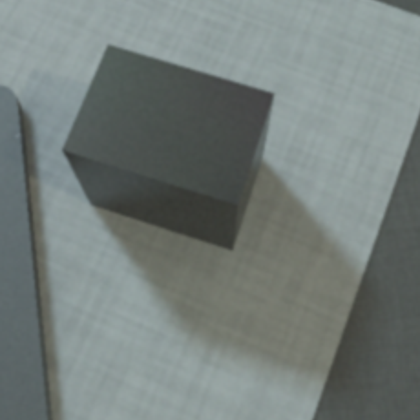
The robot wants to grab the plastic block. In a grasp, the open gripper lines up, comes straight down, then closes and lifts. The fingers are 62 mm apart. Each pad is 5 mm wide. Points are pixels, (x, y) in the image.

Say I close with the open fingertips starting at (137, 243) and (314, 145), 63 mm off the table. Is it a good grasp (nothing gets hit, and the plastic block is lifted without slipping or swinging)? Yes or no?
No
